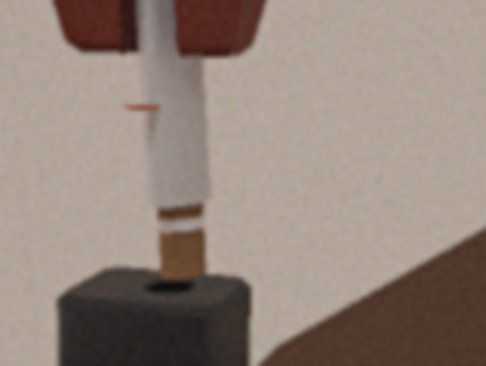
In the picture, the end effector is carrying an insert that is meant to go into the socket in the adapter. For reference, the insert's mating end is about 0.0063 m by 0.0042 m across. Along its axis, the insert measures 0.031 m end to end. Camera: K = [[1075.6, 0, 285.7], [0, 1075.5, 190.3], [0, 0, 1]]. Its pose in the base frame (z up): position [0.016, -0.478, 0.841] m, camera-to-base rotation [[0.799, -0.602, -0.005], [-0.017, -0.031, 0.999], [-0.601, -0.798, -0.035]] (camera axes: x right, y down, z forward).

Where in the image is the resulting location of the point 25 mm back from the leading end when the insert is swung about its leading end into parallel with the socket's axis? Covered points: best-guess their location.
(188,35)
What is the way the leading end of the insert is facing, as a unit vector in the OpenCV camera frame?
[0.05, 1.00, 0.05]
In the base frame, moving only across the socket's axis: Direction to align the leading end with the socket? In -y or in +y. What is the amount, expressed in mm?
+y, 5.7 mm
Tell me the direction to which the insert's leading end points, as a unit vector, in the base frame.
[-0.56, 0.02, -0.83]
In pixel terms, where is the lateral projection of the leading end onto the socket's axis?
(170,263)
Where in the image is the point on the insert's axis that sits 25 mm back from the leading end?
(171,36)
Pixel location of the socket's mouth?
(170,285)
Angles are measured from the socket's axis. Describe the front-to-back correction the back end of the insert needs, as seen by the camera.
Leaning toward the camera
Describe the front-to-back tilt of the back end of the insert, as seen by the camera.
Leaning away from the camera
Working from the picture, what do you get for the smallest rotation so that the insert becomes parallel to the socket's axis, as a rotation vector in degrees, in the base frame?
[5, 4, -3]
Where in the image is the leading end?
(184,275)
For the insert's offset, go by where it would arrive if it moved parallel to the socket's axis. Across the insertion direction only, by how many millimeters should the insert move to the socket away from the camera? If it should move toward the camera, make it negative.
+5.8 mm
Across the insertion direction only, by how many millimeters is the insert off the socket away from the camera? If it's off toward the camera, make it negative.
-5.8 mm
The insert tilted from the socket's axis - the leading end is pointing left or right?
Right
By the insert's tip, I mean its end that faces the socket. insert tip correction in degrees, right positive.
-4
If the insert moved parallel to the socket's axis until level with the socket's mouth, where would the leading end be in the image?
(183,298)
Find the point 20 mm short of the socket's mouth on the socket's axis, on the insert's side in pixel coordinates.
(172,105)
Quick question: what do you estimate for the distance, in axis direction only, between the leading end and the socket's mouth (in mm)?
2.6 mm
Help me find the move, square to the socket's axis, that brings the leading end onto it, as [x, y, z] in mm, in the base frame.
[-1.1, 5.7, 1.8]
